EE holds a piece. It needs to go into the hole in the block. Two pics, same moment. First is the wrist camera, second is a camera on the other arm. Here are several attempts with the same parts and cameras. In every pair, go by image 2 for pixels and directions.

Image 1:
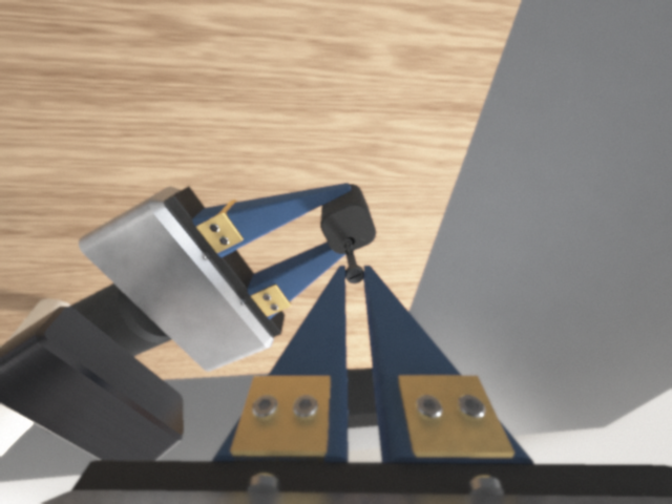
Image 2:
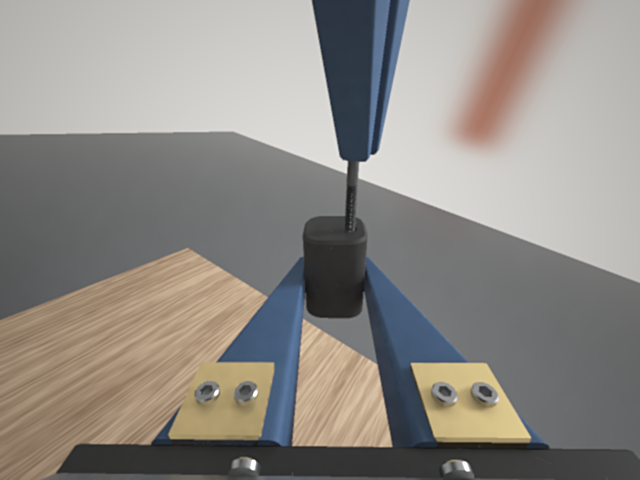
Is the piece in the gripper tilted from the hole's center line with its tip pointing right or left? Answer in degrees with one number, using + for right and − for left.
-1

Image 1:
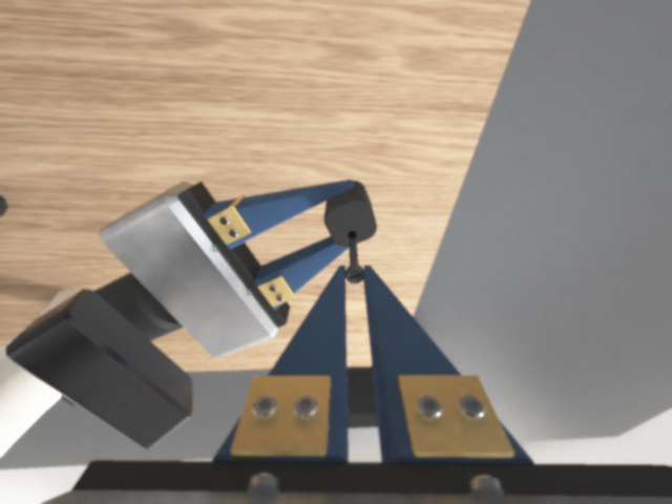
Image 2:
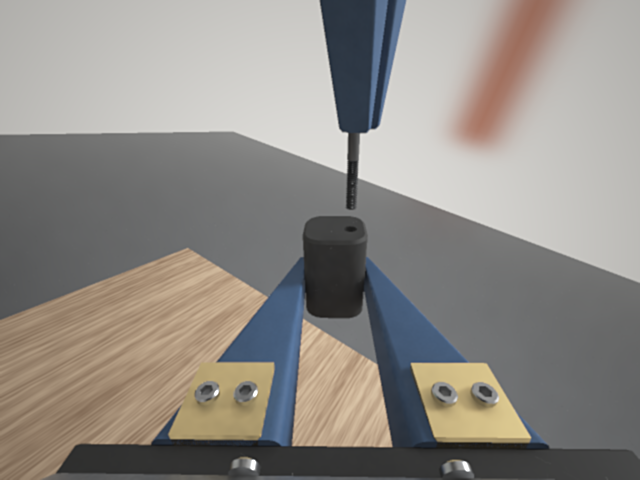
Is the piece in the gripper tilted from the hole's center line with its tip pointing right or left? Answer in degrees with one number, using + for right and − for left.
0

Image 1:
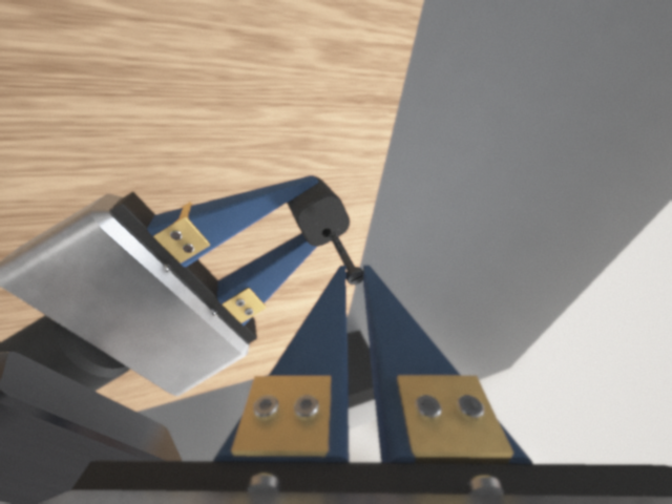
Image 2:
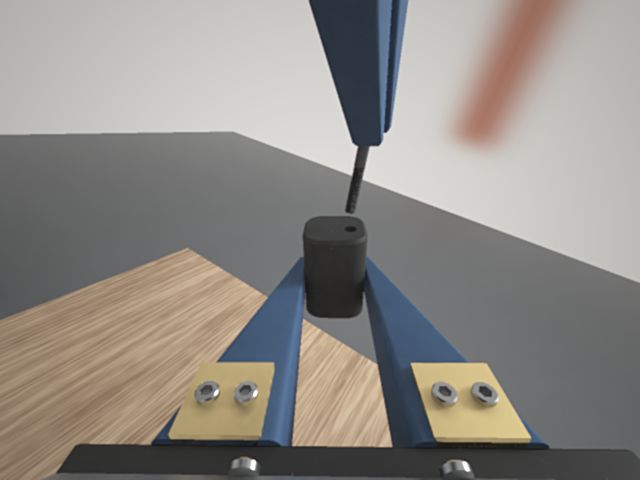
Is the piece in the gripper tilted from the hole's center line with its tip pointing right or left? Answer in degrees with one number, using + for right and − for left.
-9

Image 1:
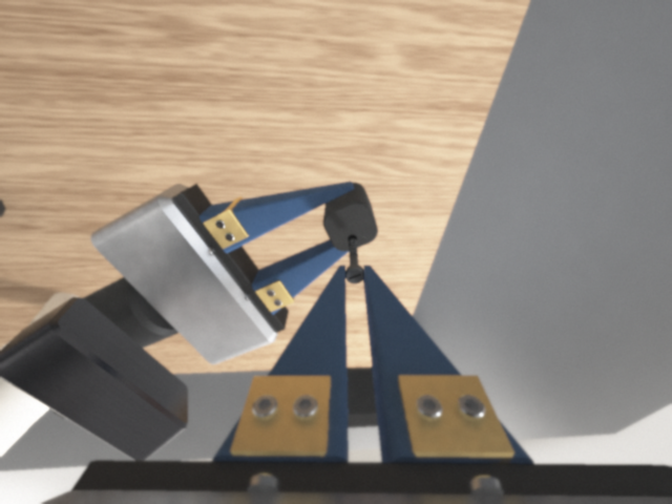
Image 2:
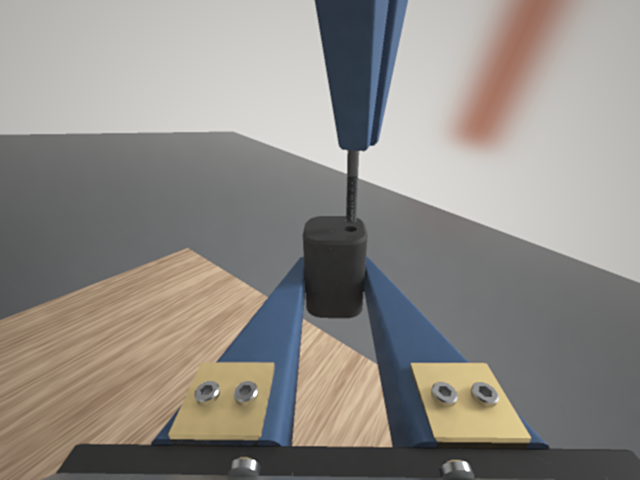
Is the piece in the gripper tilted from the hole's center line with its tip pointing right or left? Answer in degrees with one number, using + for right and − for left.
0

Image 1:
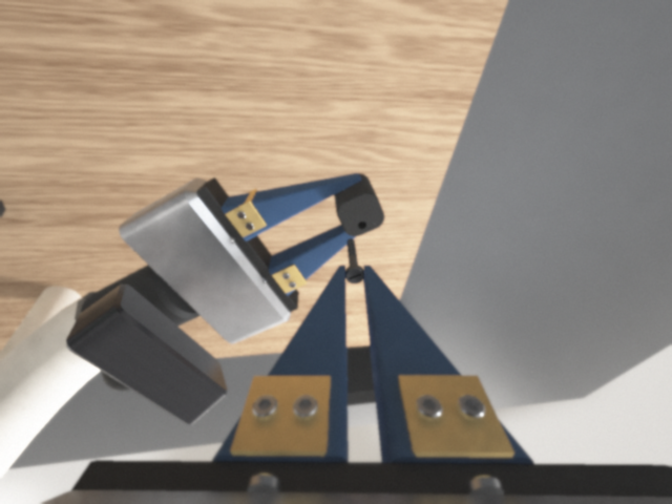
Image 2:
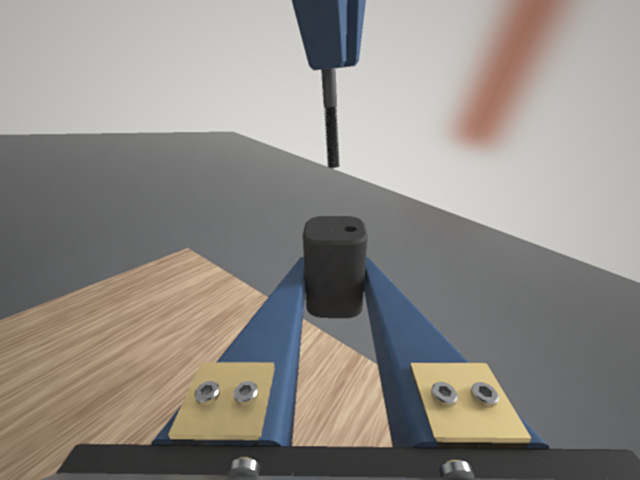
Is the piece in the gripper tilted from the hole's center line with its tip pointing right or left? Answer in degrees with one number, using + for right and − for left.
4
